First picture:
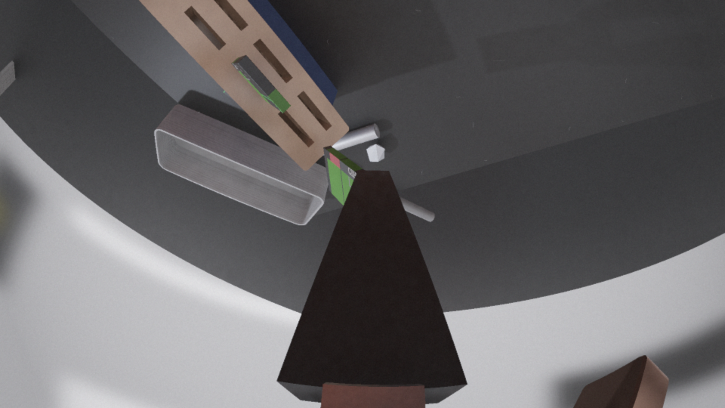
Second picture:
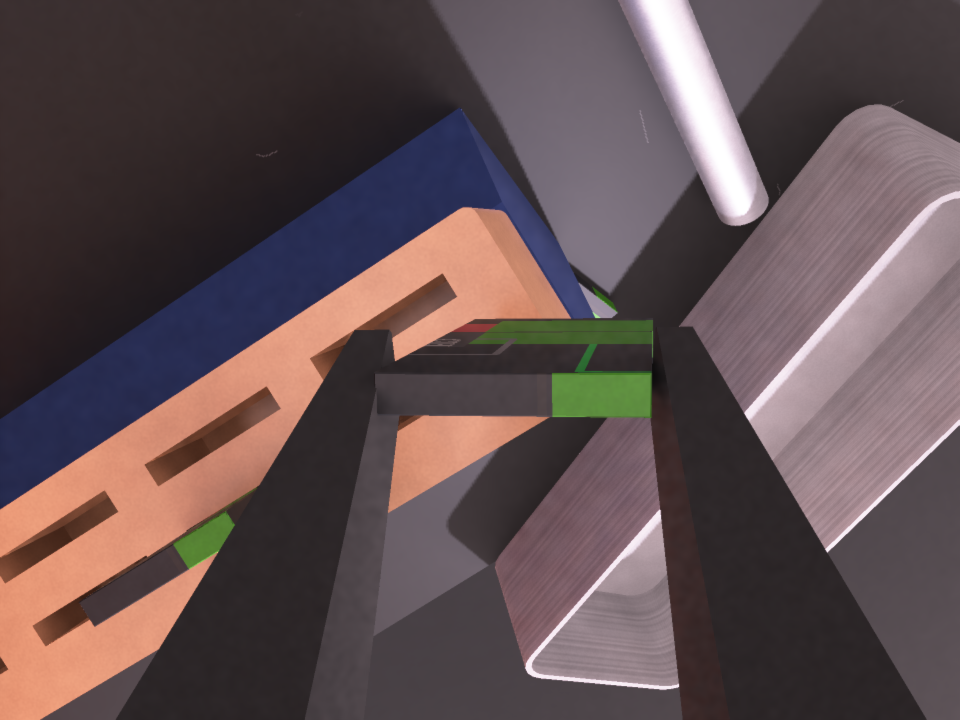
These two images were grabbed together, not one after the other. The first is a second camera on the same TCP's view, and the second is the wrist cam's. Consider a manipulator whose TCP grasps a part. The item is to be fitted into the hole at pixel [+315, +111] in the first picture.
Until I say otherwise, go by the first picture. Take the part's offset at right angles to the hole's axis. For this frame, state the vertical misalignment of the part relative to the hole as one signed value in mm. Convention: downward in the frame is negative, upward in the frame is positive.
-41.0 mm
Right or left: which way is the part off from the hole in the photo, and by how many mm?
Right, 3.0 mm
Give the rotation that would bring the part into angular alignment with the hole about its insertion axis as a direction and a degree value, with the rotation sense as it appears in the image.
anticlockwise 31 deg
